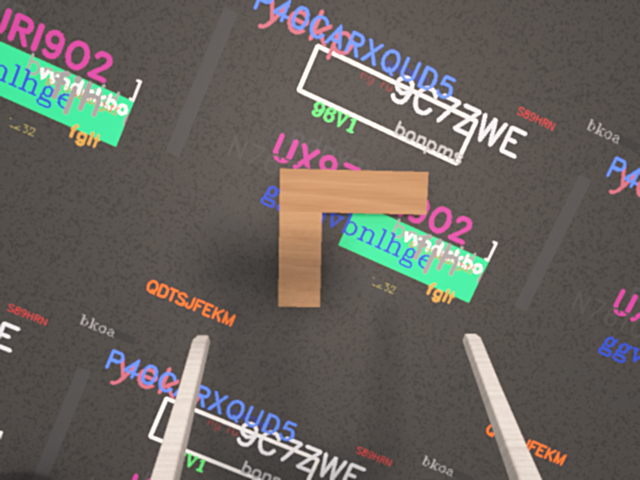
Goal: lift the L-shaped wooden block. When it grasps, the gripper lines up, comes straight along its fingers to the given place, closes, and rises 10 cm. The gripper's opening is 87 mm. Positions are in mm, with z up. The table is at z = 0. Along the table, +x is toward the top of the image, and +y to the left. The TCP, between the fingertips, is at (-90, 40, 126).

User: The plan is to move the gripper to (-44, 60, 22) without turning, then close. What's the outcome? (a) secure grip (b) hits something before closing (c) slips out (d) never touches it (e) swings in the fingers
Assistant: d

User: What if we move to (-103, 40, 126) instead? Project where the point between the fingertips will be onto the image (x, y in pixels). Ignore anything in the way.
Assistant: (337, 374)

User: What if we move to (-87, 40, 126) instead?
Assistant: (337, 330)

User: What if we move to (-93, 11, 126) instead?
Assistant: (422, 346)

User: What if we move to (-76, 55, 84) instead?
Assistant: (297, 274)
